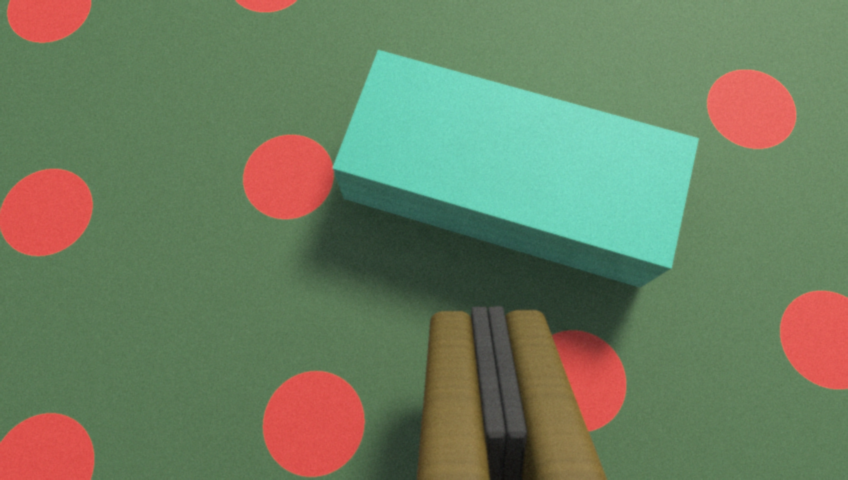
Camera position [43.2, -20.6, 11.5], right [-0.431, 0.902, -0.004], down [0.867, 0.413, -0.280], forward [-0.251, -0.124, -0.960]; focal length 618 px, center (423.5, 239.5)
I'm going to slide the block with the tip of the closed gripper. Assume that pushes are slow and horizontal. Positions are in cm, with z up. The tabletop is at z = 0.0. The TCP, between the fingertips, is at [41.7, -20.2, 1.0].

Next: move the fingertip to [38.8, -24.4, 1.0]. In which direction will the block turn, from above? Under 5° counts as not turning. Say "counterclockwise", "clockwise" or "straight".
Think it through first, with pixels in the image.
The push goes from [485, 344] to [343, 106].
In the image, it goes mostly up.
The center of mass is at [511, 170]. Projected to the push's height, it's at [512, 164].
The push's line passes left of the center of mass.
Pushing up, left of the center of mass, turns it clockwise.
Answer: clockwise

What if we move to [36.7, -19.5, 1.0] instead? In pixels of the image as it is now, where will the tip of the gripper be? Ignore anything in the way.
[628, 118]
